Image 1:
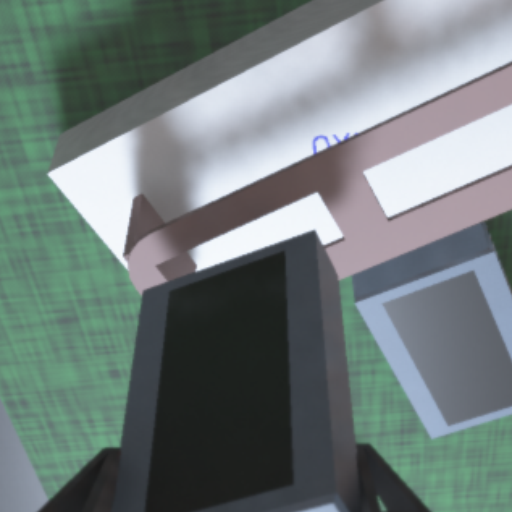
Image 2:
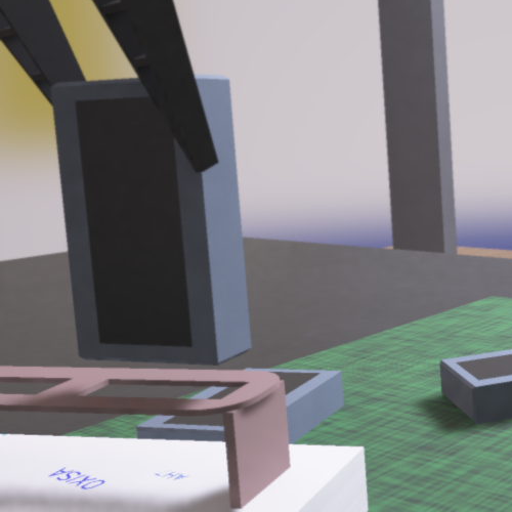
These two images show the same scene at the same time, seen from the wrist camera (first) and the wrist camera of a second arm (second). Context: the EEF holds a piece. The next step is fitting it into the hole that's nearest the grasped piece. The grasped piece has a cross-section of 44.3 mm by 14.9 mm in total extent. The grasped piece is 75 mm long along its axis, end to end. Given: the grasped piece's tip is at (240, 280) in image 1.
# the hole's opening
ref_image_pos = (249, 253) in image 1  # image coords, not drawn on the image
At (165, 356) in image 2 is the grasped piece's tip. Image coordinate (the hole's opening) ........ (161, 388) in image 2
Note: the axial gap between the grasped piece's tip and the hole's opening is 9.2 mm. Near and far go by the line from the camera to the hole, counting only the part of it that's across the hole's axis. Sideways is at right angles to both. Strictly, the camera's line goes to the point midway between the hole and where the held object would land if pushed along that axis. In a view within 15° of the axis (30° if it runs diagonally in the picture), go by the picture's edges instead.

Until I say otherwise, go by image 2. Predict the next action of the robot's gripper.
Twist the piece 5° anticlockwise, as seen from its rear end. Shift the piece 1.8 mm to the left and 1.5 mm away from the viewer. Then guide it straight in.
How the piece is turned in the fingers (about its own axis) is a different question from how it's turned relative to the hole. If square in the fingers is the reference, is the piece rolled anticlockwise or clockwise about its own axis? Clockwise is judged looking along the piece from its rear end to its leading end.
Anticlockwise
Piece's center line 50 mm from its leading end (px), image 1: (236, 442)
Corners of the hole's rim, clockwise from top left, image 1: (154, 265), (317, 192), (345, 239), (188, 307)
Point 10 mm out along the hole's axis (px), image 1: (248, 279)
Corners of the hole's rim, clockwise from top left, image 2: (71, 395), (108, 378), (250, 381), (220, 399)
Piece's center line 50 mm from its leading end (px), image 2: (148, 173)
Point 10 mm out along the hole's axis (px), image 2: (158, 353)
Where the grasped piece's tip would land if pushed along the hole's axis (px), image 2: (168, 389)
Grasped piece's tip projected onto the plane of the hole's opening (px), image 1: (240, 255)
